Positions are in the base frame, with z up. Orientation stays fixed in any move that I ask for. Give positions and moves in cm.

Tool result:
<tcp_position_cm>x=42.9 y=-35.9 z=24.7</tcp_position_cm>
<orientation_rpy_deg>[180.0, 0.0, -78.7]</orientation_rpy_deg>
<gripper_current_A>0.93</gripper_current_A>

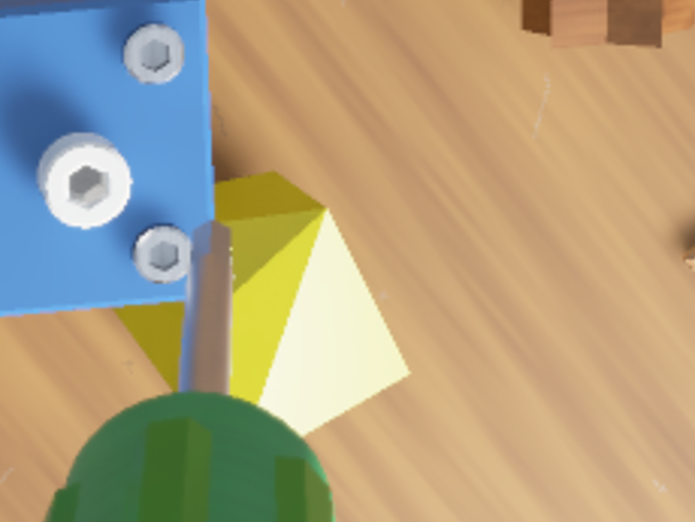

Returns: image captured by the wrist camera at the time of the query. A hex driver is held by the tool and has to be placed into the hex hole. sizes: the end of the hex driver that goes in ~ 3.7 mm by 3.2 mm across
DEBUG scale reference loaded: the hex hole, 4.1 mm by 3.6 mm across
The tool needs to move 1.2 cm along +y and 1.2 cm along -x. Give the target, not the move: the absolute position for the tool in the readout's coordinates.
x=41.7 y=-34.7 z=24.7
